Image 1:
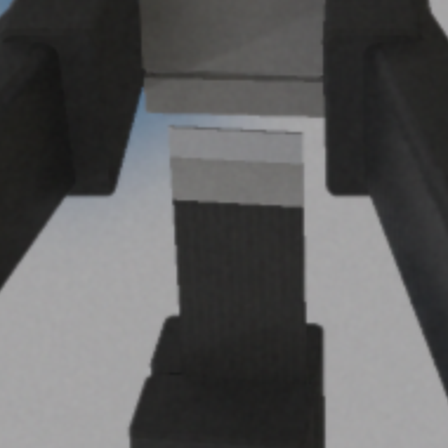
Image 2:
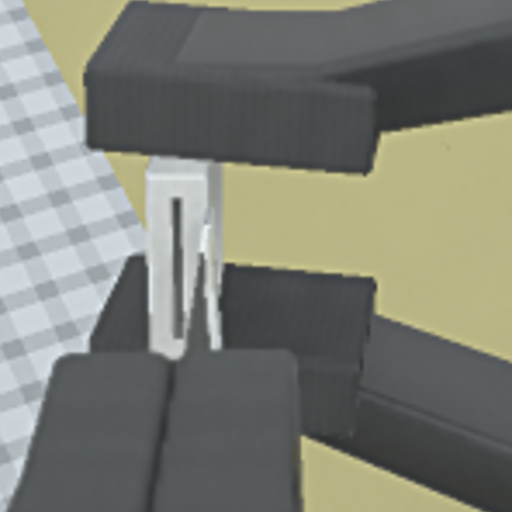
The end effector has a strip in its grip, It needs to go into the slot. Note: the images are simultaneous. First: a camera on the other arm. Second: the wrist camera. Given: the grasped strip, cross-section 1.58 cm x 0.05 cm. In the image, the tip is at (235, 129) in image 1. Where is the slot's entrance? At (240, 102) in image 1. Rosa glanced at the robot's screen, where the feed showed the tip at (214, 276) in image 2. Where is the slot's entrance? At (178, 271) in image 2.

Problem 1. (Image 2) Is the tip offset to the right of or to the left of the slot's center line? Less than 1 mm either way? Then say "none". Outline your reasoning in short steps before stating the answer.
Tip at (214, 276), slot at (178, 271)
Gap along the axis ≈ 1.2 mm
Pushed straight in, it lands at (214, 271)
Its miss has a component of 36.4 px to the right
Scale that way ≈ 9.8 px/mm
Offset = 36.4 / 9.8 = 3.7 mm
So: Right
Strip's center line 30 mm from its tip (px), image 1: (243, 336)
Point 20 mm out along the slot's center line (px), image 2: (159, 371)
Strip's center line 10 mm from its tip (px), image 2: (207, 324)
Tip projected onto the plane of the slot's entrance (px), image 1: (234, 121)

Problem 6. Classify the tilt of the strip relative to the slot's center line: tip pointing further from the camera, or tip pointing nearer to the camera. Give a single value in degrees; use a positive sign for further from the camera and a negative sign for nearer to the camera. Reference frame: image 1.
0
